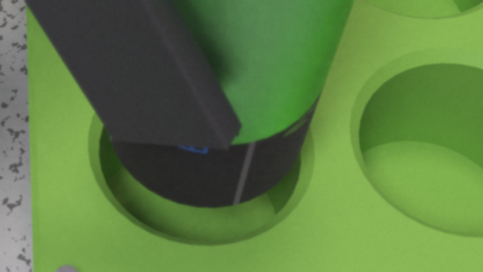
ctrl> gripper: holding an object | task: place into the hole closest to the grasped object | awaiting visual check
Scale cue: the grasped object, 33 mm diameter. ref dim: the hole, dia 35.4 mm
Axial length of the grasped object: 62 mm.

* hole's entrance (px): (200, 145)
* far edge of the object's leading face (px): (221, 36)
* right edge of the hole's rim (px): (302, 164)
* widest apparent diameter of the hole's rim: 204 px
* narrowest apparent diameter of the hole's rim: 170 px
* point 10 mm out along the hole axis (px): (207, 113)
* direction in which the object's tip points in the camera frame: [0.02, 0.38, 0.92]
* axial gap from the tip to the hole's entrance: 9.4 mm
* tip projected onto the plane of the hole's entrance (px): (199, 149)

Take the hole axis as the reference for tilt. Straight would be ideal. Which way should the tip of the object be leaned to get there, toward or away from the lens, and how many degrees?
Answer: Toward the lens, 6°

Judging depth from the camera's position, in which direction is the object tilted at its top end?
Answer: Toward the camera's position

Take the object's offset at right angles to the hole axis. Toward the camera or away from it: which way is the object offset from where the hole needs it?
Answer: Toward

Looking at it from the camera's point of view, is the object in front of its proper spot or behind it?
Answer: front
